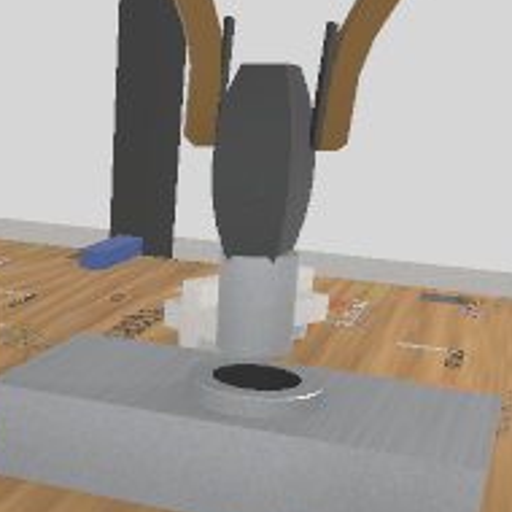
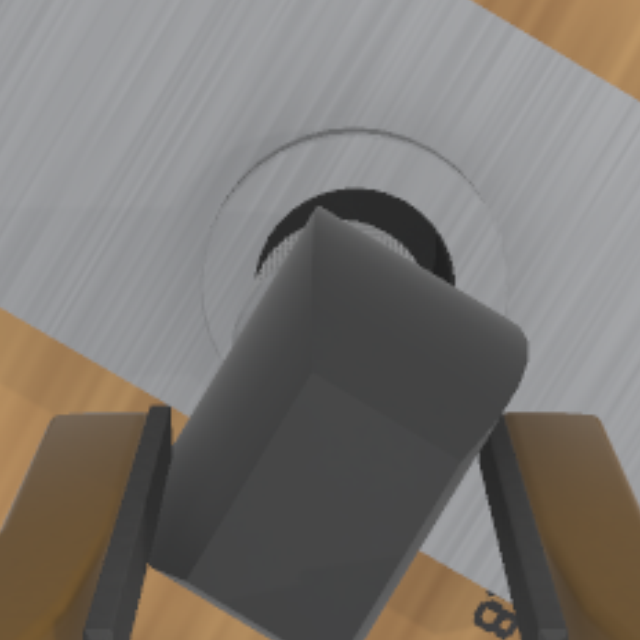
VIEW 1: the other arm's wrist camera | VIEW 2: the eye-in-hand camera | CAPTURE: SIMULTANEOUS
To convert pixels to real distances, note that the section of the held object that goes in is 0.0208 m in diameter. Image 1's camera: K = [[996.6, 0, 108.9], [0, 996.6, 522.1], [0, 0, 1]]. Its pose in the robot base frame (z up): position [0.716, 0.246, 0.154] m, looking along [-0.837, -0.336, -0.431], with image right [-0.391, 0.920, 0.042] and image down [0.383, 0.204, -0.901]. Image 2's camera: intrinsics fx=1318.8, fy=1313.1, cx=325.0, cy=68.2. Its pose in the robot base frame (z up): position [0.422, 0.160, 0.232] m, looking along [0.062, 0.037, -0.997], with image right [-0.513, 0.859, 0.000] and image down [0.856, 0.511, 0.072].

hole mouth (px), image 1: [256, 376]
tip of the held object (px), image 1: [253, 349]
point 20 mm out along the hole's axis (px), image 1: [264, 304]
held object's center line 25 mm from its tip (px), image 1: [259, 255]
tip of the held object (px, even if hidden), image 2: [340, 307]
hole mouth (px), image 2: [354, 287]
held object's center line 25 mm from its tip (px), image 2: [336, 356]
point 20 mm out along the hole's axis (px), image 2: [359, 331]
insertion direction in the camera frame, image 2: [0.00, -0.07, 1.00]
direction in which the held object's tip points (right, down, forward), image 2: [0.03, -0.01, 1.00]
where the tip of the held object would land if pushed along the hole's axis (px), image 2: [339, 291]
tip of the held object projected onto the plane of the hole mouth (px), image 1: [250, 377]
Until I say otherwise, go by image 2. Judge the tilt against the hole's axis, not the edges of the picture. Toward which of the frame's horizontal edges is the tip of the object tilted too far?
Toward the bottom edge
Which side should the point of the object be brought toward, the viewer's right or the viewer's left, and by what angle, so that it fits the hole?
The viewer's left, 1.5°
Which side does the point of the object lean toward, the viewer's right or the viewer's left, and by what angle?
The viewer's right, 1.5°
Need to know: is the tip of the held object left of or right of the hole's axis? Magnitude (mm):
left, 1.9 mm
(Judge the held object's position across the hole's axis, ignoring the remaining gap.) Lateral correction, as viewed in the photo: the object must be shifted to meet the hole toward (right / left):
Right
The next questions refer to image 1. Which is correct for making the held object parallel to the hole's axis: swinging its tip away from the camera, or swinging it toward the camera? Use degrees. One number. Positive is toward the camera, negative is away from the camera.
-3.0
